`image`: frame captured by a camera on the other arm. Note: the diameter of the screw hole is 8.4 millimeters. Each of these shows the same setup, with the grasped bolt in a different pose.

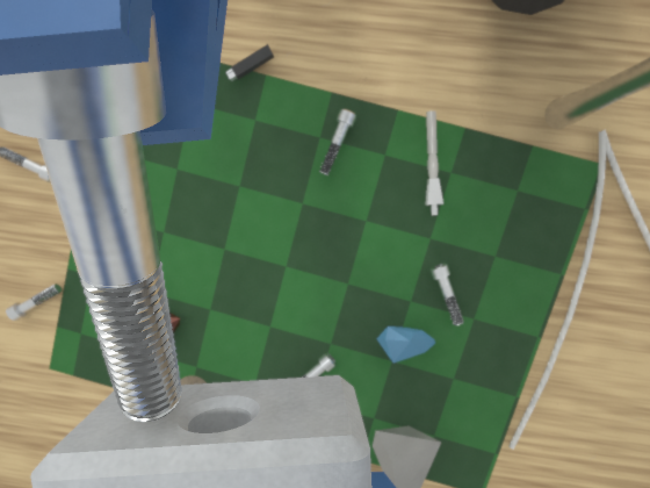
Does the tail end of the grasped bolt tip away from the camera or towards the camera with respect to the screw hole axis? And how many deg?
Towards, 29.9 degrees
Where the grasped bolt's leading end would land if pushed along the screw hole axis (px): (153, 417)

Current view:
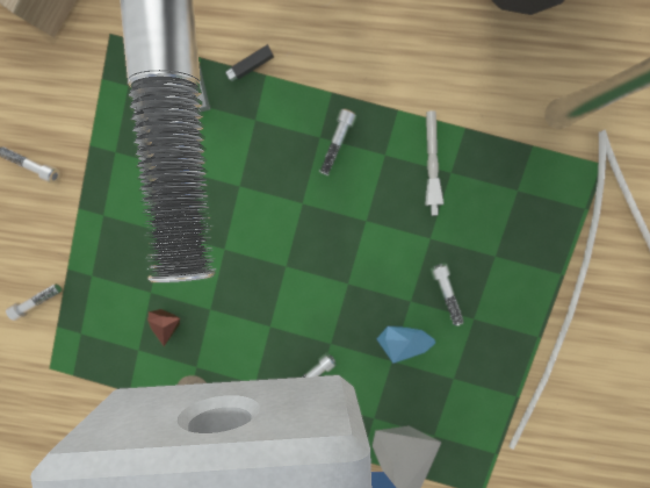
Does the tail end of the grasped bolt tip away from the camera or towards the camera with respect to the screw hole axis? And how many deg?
Away, 2.5 degrees
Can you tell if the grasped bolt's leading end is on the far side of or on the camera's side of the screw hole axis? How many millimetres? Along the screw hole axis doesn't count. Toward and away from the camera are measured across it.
Camera's side, 3.5 mm
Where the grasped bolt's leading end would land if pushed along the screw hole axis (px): (198, 428)

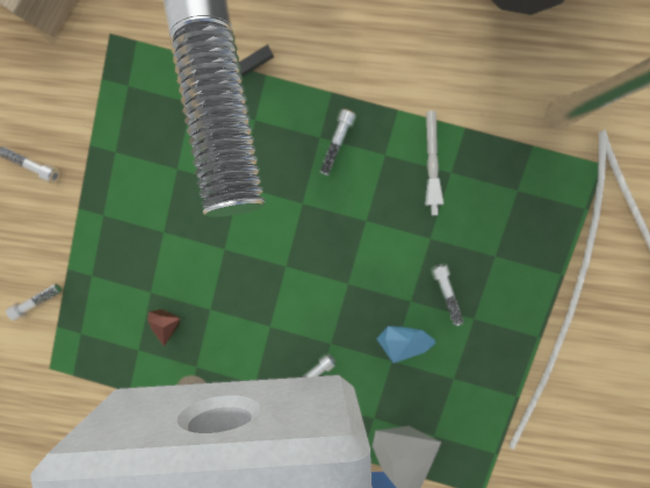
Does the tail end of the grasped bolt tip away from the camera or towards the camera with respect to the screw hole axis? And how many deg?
Away, 9.6 degrees
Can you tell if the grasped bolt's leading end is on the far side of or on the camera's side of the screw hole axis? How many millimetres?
Camera's side, 1.1 mm
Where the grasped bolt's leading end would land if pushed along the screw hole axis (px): (252, 411)

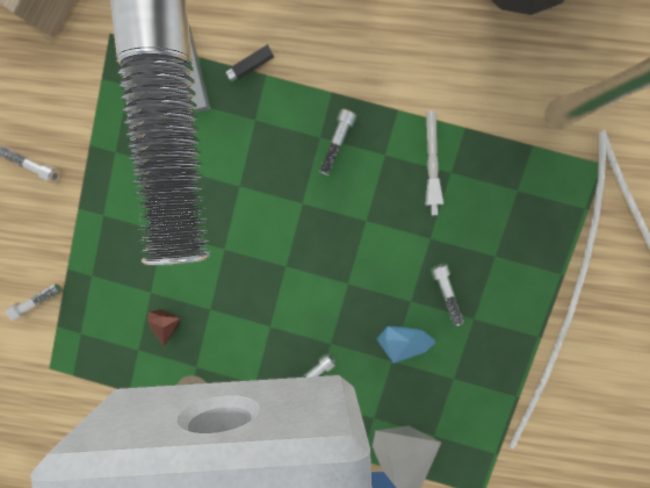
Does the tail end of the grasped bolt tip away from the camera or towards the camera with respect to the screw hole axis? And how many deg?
0.0 degrees
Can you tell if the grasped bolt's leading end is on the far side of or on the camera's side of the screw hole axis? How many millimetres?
Camera's side, 3.3 mm
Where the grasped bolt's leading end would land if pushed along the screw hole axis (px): (195, 428)
